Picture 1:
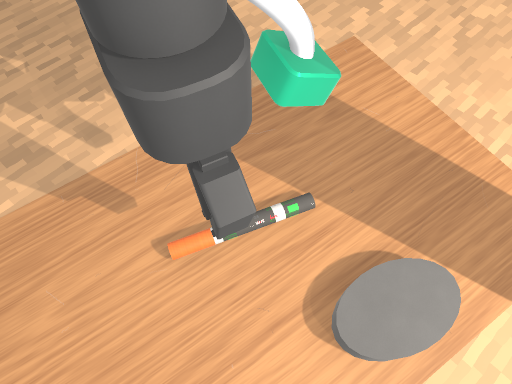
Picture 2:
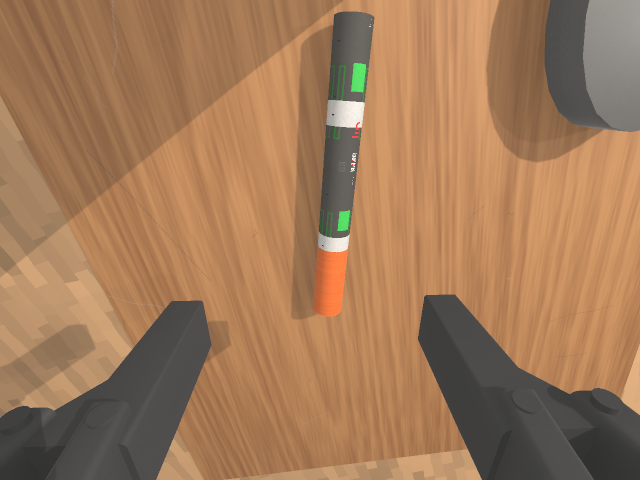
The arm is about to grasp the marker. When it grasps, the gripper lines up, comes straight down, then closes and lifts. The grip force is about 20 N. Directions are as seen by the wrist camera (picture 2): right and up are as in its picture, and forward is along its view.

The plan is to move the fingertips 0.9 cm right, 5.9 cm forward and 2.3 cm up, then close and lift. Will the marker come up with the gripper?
No

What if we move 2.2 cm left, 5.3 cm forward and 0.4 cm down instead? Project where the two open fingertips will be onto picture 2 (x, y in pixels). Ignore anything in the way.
[202, 301] and [340, 298]

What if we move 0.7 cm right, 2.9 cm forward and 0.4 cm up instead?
[250, 294] and [414, 290]

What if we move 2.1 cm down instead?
[207, 394] and [421, 387]

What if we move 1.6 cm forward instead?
[223, 312] and [406, 307]

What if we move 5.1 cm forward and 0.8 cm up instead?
[246, 277] and [386, 274]

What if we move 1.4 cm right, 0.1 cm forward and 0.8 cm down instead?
[254, 349] and [464, 343]

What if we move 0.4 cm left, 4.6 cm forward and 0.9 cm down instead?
[235, 317] and [380, 313]
